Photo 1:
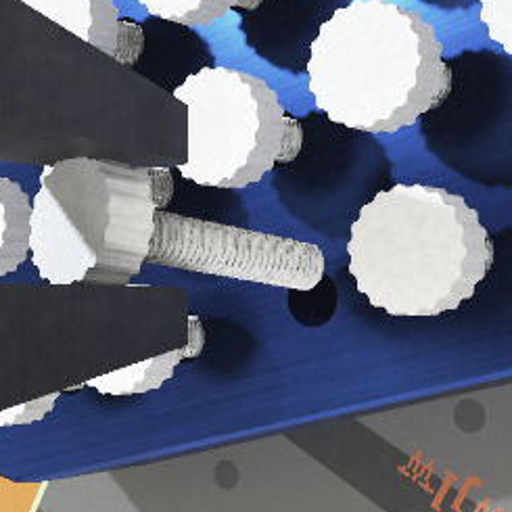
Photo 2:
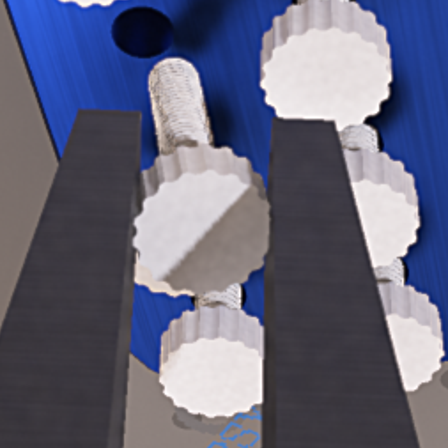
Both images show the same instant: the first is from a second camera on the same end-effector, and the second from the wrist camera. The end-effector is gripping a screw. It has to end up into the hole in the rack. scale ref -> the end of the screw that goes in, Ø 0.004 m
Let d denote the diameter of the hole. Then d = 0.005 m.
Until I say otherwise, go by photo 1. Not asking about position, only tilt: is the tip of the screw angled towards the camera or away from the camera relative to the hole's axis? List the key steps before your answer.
Tip at (307, 267)
20 mm back along its center line: (119, 229)
If it were straight, that would be at (158, 261)
The difference has a component of 45.2 px away from the camera
At about 10.87 px/mm, that's 45.2 / 10.87 = 4.2 mm
Its back end leans asin(4.2 / 20) = 12° that way, so its tip points towards the camera
So: Towards

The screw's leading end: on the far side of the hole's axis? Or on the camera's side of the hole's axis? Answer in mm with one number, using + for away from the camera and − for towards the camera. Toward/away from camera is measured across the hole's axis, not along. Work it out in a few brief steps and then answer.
Photo 1: tip at (307, 267), hole at (312, 298)
Photo 2: tip at (173, 79), hole at (142, 32)
Let g be the gap along the axis, d the offset away from photo 1's camera, and s the offset downward in photo 1
s ≈ -2.6 mm
In photo 1 it looks 0.4 mm out along the axis: 0.52 g + 0.85 d + 0.02 s = 0.4
In photo 2 it looks 3.4 mm out along the axis: 0.58 g - 0.82 d + 0.03 s = 3.4
Solving: g = 3.6 mm, d = -1.7 mm
So: -1.7

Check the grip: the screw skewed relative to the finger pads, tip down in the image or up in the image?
Down

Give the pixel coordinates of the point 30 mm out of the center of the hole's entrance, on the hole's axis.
(78, 298)

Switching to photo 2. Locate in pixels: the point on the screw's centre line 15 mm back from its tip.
(190, 168)

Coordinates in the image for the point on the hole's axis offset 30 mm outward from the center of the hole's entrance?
(119, 290)

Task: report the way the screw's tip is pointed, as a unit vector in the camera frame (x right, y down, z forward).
[-0.09, -0.48, 0.87]

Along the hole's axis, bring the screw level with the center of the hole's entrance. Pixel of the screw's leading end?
(175, 52)

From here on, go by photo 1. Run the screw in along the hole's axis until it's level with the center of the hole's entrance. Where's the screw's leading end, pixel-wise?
(330, 267)
